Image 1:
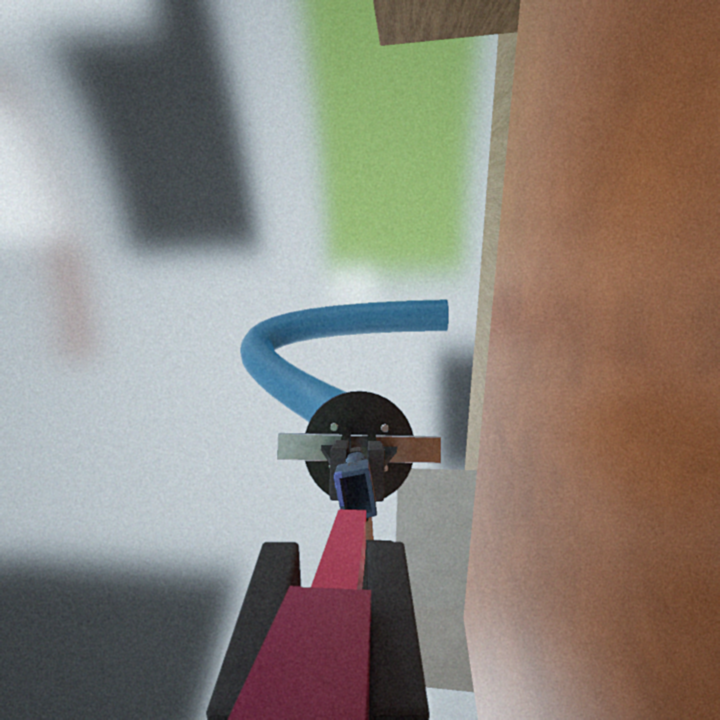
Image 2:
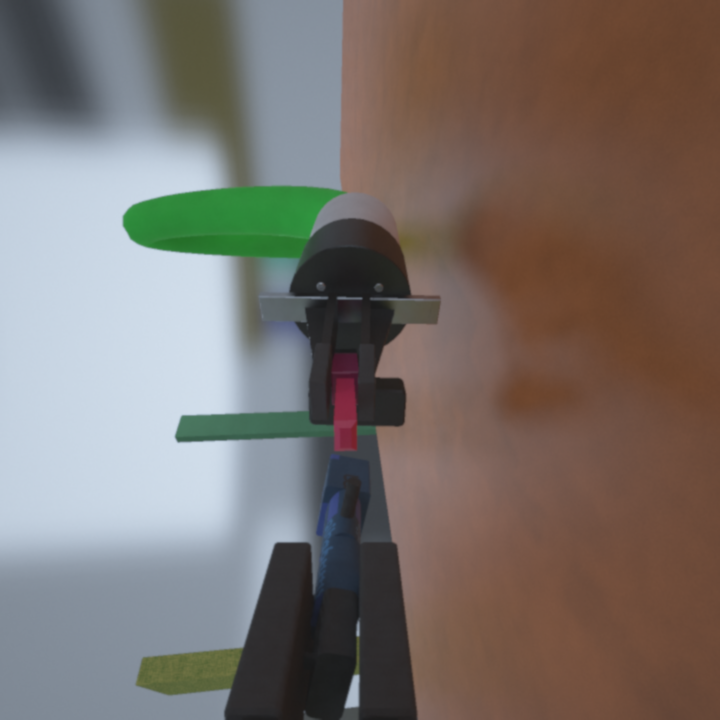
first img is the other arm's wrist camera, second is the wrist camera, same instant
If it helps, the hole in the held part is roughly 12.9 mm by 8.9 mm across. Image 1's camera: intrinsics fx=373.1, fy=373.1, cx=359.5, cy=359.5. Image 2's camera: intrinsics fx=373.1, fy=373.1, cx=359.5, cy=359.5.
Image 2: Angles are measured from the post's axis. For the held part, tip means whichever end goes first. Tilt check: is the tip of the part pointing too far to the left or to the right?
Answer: right

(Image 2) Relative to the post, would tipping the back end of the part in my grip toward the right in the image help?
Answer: Yes

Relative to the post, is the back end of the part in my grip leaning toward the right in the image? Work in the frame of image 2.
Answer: No

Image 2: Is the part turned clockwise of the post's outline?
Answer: Yes.

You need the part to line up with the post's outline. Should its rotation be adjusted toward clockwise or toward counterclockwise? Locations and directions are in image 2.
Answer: It should be adjusted toward counterclockwise.

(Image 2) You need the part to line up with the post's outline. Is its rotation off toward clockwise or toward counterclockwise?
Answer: It's off toward clockwise.

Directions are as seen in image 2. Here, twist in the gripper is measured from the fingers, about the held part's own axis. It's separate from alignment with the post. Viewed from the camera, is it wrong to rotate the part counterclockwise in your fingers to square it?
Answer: No

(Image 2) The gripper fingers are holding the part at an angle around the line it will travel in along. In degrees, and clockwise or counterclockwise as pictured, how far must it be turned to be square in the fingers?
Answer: 12 degrees, counterclockwise

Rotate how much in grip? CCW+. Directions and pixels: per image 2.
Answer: +12°

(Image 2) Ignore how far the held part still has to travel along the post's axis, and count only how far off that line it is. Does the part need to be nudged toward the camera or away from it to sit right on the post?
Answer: Toward it

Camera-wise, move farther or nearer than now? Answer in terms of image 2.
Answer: Nearer
